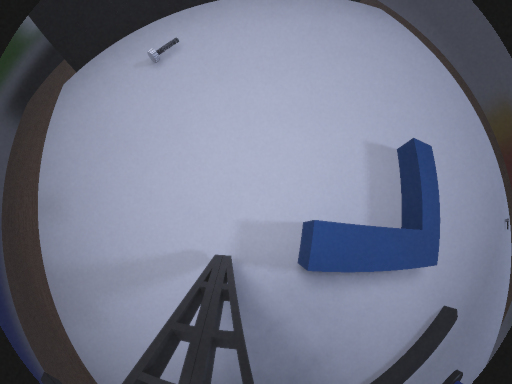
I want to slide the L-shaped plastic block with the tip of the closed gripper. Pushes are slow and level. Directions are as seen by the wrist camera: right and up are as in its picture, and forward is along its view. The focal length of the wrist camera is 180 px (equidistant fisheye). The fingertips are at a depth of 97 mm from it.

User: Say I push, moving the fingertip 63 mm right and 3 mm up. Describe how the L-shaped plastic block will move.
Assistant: It slides along with almost no turn.

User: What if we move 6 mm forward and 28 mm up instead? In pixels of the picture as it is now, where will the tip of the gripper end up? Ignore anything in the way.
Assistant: (224, 211)

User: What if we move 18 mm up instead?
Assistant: (222, 230)
